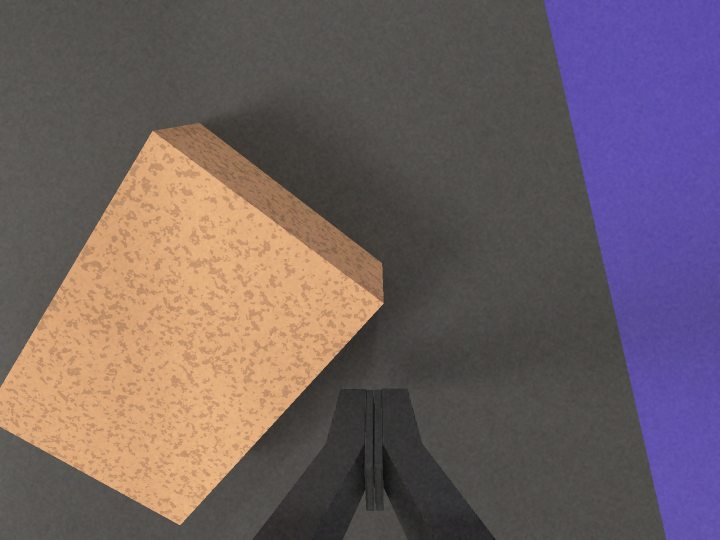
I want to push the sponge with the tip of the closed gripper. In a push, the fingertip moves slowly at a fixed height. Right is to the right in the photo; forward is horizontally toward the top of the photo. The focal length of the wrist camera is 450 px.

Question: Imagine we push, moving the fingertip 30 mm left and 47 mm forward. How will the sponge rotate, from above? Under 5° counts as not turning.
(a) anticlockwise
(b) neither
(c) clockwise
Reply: a
